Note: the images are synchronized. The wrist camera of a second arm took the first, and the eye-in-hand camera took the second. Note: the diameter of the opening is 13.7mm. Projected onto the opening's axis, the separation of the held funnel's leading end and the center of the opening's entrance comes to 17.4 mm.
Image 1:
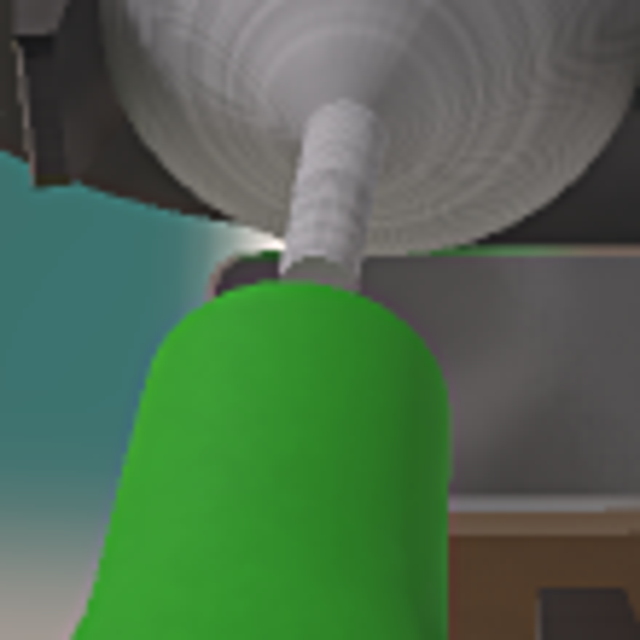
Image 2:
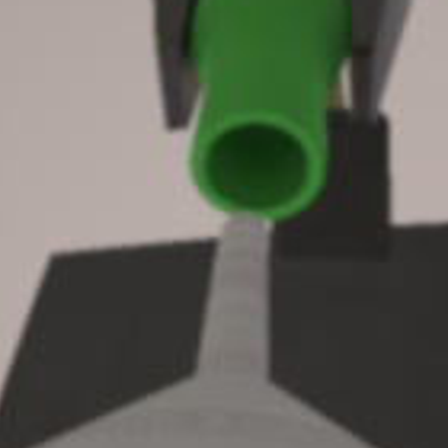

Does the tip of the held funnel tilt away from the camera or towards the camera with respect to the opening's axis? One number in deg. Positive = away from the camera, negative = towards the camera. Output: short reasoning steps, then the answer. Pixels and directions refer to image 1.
Tip at (316,290)
50 mm back along its center line: (365,39)
If it were straight, that would be at (357,12)
The difference has a component of 25.5 px away from the camera
At about 9.8 px/mm, that's 25.5 / 9.8 = 2.6 mm
Its tail end leans asin(2.6 / 50) = 3° that way, so its tip points towards the camera
So: -3
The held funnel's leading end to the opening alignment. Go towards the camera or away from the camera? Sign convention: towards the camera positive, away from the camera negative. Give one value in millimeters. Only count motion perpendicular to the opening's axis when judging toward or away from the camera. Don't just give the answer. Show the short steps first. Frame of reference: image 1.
Tip at (316,290), opening at (297,408)
Gap along the axis ≈ 17.4 mm
Pushed straight in, it lands at (295,445)
Its miss has a component of 36.3 px away from the camera
Scale that way ≈ 13.82 px/mm
Offset = 36.3 / 13.82 = 2.6 mm
So: +2.6
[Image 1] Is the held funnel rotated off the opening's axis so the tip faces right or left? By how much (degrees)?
Left, 1 degree
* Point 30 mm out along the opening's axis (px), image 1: (331,169)
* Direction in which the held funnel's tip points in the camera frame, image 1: [-0.01, 0.62, -0.79]
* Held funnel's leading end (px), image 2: (244,233)
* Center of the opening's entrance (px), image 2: (256,167)
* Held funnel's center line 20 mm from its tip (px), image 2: (234,351)
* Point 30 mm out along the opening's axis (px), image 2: (242,326)
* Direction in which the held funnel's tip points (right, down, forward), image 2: [-0.04, -0.71, 0.70]
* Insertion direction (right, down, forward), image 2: [-0.03, -0.75, 0.66]
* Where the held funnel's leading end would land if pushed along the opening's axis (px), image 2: (253,150)
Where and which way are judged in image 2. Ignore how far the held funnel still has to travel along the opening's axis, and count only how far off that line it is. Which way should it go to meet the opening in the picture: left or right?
Right
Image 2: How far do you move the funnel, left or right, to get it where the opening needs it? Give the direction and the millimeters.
0.7 mm right
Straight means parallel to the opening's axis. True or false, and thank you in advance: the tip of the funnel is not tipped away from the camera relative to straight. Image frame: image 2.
False
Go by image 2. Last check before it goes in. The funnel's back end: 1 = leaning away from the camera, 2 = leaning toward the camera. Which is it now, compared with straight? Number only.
2
